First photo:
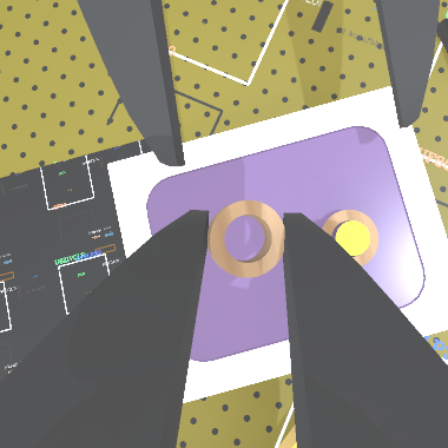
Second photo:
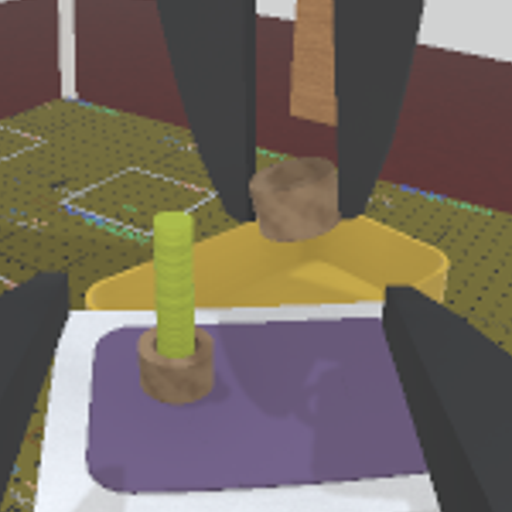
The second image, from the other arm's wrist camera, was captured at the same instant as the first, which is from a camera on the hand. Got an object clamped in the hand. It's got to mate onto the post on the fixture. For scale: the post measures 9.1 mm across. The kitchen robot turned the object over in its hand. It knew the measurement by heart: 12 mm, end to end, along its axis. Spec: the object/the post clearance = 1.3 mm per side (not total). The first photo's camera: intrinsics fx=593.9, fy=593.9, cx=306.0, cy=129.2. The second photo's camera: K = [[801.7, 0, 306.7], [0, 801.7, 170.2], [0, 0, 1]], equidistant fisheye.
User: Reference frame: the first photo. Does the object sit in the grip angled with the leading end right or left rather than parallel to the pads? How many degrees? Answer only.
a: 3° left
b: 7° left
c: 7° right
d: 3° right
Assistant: b

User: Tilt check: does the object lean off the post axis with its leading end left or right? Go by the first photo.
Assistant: left
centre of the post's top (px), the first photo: x=352, y=238
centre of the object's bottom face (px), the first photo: x=242, y=237
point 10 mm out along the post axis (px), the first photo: x=354, y=237
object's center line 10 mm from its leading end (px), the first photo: x=247, y=238
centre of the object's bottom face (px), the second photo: x=302, y=222
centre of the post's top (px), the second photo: x=173, y=219
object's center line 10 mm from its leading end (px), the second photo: x=292, y=181
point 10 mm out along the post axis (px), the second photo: x=172, y=179
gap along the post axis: 2.5 mm
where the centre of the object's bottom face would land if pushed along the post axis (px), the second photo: x=301, y=233
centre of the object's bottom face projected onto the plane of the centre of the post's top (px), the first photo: x=244, y=237

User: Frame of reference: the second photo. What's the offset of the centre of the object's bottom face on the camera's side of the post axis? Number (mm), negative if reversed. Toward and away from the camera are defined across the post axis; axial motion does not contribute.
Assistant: 4.7
